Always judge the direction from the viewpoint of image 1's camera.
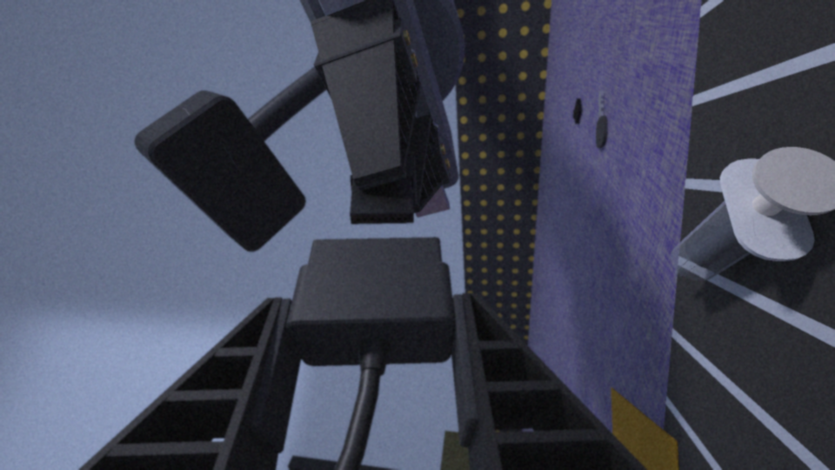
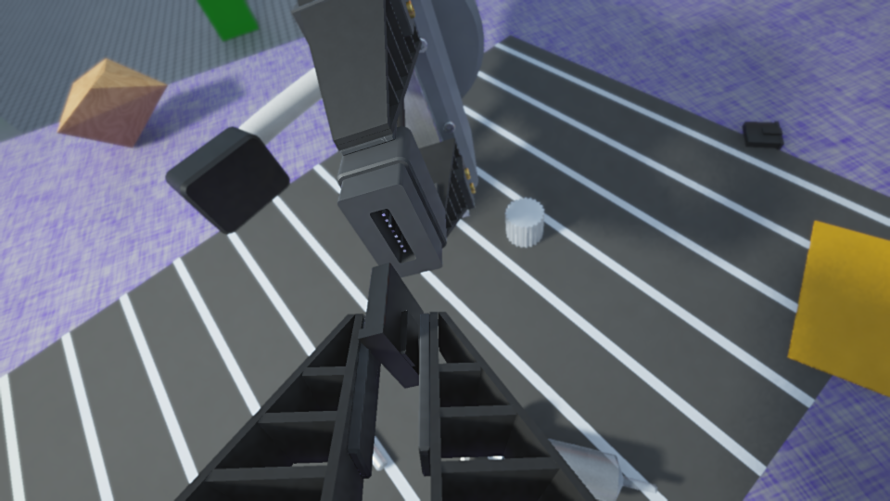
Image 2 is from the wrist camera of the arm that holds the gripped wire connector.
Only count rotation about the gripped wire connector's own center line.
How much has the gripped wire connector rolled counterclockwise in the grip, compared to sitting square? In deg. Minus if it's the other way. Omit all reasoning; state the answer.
-20.3
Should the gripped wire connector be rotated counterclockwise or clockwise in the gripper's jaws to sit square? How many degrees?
counterclockwise, 20.3°
